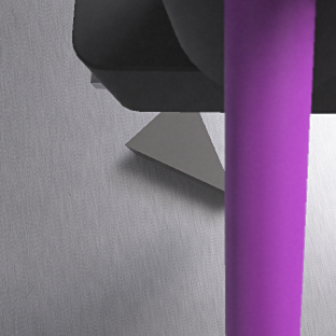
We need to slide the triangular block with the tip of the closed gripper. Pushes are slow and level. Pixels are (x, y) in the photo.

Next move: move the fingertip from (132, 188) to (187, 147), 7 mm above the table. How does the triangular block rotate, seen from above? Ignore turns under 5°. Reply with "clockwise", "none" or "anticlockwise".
clockwise
